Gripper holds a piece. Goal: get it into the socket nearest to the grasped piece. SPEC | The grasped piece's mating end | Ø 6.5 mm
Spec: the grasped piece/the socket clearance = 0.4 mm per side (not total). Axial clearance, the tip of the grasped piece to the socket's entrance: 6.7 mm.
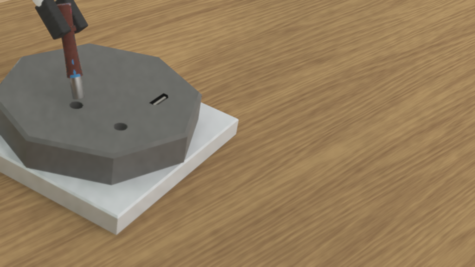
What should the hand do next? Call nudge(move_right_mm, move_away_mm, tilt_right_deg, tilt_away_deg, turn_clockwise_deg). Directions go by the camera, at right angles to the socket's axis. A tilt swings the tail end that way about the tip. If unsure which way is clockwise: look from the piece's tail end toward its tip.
nudge(-1.2, 3.2, 12, -22, 0)
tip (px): (78, 98)
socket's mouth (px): (76, 105)
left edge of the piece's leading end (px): (72, 98)
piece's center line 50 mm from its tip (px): (62, 5)
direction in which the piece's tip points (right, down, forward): [0.12, 0.96, 0.25]
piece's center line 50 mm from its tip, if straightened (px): (82, 14)
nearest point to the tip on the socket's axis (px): (76, 94)
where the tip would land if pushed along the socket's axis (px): (78, 108)
